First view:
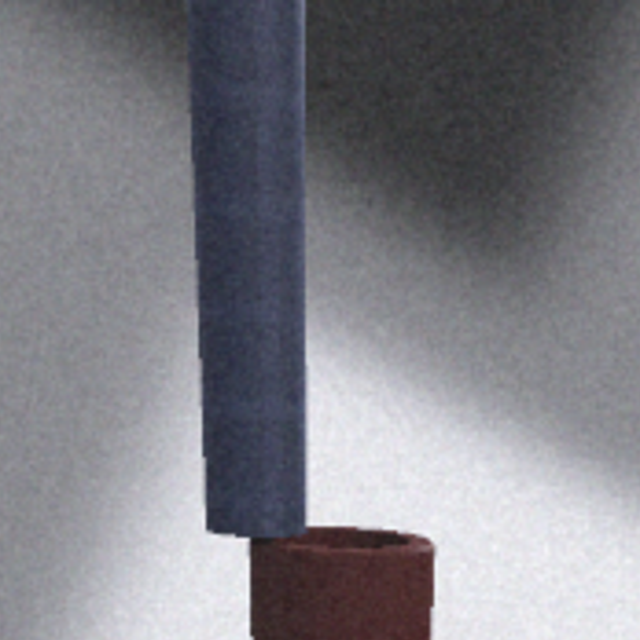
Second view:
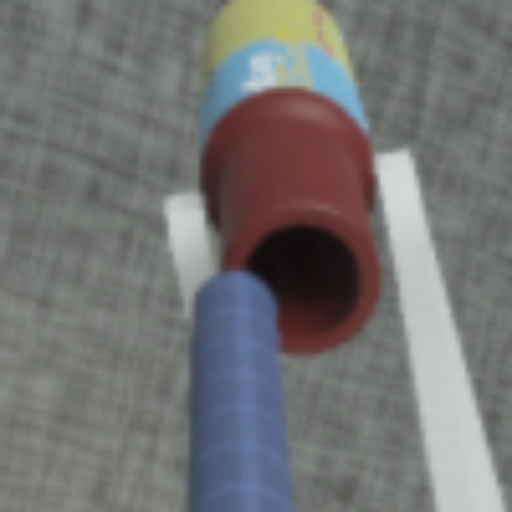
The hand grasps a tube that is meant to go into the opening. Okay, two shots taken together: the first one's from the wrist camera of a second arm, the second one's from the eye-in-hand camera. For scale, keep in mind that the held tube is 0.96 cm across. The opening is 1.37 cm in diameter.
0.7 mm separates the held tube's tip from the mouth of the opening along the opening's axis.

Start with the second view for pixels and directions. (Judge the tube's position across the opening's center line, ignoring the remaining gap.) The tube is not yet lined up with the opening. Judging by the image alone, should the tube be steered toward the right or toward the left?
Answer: Toward the right
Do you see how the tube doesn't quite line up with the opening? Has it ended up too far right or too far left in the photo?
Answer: It's ended up too far left.
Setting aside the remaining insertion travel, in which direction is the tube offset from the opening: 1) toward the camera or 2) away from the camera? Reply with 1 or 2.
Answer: 2
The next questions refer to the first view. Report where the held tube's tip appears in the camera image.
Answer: (256, 530)
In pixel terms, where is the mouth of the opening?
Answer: (342, 538)
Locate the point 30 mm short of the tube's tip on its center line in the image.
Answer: (249, 170)
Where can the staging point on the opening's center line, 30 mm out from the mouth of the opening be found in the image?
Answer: (345, 187)
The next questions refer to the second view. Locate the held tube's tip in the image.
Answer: (233, 312)
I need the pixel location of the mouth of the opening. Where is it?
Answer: (301, 282)
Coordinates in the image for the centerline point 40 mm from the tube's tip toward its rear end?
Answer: (239, 477)
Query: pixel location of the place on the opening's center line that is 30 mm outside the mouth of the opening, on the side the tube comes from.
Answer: (316, 396)
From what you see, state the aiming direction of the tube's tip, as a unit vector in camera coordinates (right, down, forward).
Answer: [-0.10, -0.56, 0.82]
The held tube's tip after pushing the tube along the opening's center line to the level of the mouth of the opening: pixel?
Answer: (233, 309)
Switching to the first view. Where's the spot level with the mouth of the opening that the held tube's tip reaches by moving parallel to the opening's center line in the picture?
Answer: (256, 538)
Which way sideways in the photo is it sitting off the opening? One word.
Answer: left
